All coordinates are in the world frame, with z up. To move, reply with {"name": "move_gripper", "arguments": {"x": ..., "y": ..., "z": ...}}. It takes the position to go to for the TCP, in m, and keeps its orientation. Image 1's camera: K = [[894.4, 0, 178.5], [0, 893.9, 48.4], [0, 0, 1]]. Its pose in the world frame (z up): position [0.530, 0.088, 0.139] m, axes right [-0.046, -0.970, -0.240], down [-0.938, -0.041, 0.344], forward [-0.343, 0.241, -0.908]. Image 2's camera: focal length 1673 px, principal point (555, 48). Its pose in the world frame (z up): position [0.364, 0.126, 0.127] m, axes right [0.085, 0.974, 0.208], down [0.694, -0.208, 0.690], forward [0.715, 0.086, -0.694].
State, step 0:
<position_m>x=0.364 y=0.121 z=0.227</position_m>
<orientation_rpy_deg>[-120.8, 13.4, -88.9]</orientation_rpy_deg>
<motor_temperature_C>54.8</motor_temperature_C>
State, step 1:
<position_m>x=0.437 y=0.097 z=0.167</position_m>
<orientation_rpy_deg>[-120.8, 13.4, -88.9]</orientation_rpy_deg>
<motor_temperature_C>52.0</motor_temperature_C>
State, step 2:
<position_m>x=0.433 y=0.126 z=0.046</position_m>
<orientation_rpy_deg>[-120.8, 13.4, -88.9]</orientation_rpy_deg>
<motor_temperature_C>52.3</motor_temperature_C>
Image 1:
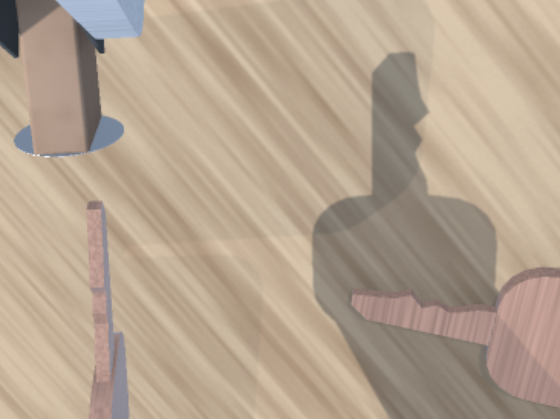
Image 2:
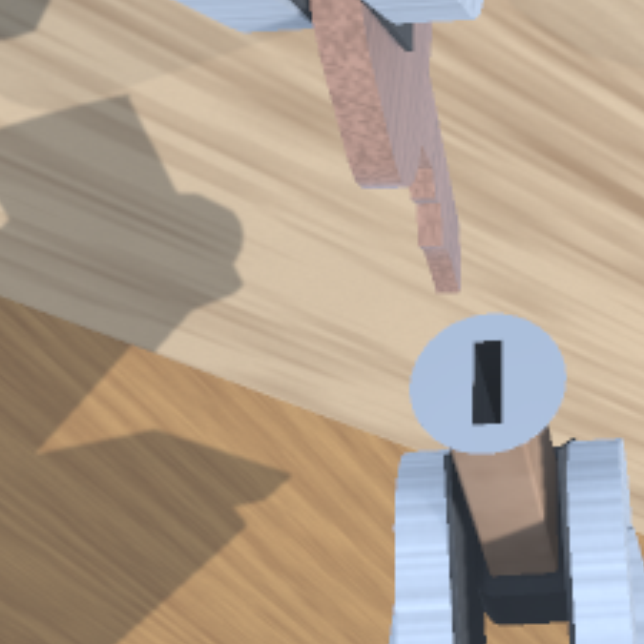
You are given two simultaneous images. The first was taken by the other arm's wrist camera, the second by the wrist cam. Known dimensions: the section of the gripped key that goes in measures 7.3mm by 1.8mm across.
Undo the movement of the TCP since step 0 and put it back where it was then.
{"name": "move_gripper", "arguments": {"x": 0.364, "y": 0.121, "z": 0.227}}
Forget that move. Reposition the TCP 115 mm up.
{"name": "move_gripper", "arguments": {"x": 0.433, "y": 0.126, "z": 0.161}}
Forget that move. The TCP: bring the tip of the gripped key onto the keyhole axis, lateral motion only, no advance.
{"name": "move_gripper", "arguments": {"x": 0.433, "y": 0.127, "z": 0.049}}
